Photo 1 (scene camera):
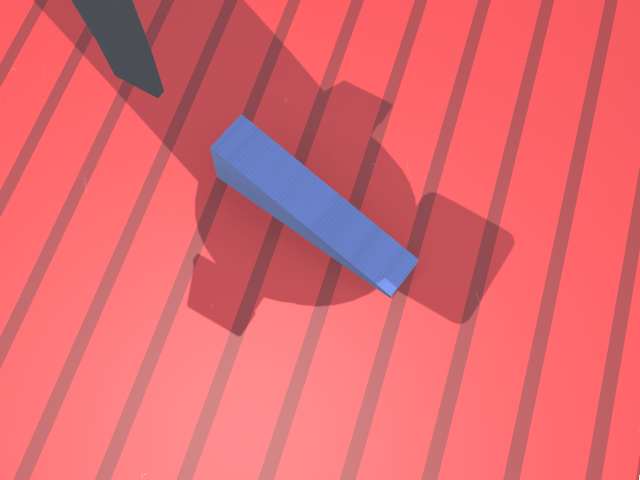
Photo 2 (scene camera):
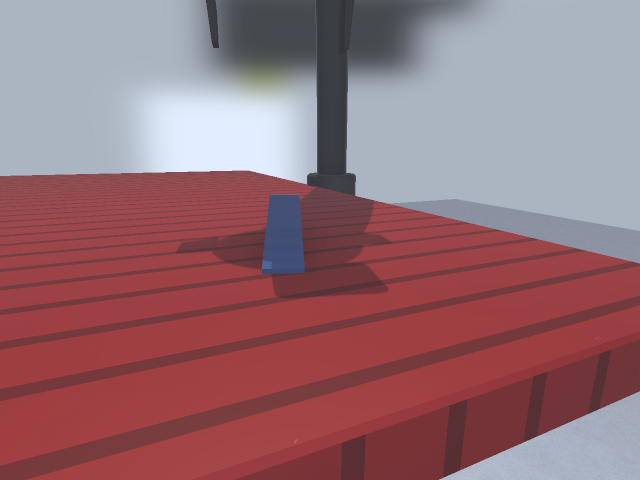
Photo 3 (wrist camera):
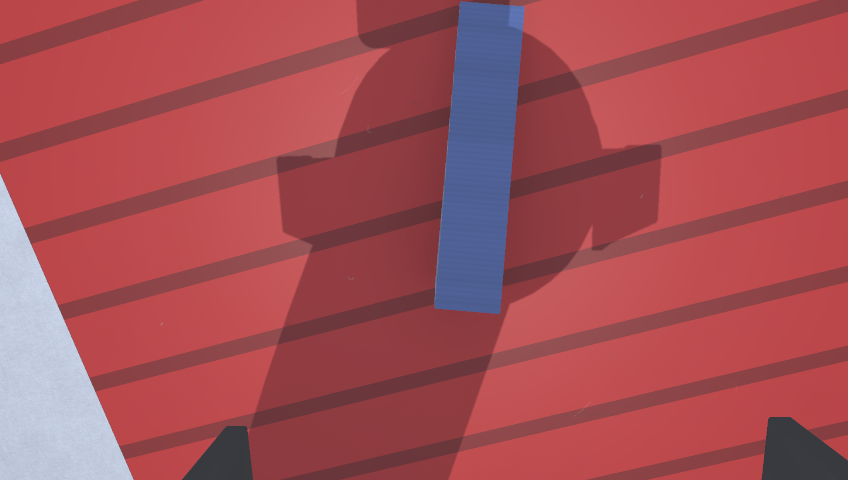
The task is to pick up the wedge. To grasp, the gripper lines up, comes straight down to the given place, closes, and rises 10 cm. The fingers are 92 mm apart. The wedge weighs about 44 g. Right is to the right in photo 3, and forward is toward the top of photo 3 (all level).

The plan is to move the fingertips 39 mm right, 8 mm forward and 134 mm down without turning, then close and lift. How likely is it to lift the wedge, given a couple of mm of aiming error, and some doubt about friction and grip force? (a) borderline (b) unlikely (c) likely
b

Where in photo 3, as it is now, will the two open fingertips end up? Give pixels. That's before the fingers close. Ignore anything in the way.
[449, 254] and [677, 248]

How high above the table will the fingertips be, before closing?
8 mm
